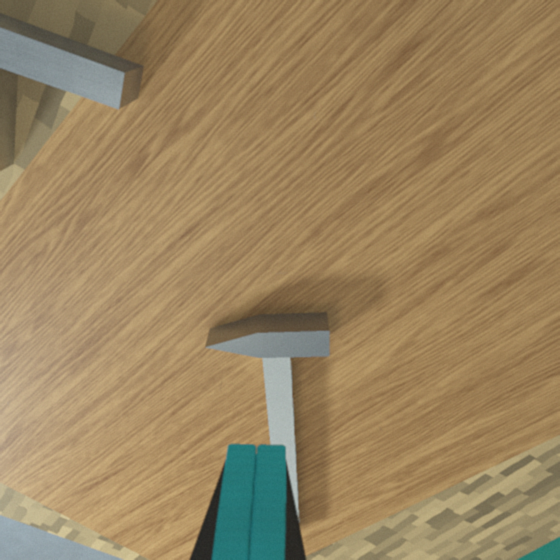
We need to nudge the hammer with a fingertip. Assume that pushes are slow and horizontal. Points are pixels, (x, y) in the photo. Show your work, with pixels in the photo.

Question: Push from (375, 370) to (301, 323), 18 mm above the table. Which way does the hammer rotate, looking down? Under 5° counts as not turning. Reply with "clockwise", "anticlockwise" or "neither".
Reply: Center of mass: (280, 357)
Looking along the push, its line passes 39 mm right of the center of mass.
Pushing on the right turns it counterclockwise.
Answer: anticlockwise
